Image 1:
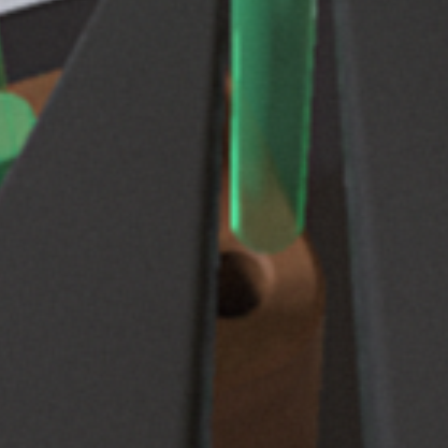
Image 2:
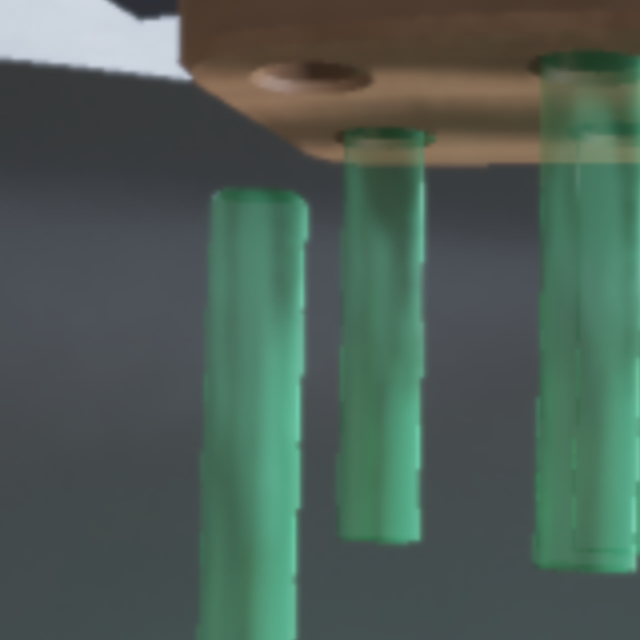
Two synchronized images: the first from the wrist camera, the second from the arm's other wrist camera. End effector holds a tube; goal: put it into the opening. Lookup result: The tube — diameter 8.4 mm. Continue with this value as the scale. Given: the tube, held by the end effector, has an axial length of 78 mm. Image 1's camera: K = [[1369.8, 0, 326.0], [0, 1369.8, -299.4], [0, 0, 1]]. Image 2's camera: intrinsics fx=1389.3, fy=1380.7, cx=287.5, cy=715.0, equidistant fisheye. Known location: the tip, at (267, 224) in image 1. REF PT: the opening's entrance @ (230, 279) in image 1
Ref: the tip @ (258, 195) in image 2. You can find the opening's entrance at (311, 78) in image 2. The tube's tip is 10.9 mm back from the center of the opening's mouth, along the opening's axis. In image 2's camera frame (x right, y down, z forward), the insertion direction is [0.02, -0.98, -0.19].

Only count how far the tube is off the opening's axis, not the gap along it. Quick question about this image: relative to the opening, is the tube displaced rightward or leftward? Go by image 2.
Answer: It's displaced leftward.
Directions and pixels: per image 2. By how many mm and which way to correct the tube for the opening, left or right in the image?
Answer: 4.5 mm right
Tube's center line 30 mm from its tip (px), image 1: (272, 61)
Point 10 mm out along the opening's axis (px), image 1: (229, 233)
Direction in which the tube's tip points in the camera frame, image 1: [-0.05, 0.80, 0.59]
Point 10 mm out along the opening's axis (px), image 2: (309, 186)
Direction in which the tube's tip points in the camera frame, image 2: [0.03, -0.98, -0.19]
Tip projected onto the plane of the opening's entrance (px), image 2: (260, 79)
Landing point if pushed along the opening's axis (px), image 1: (266, 275)
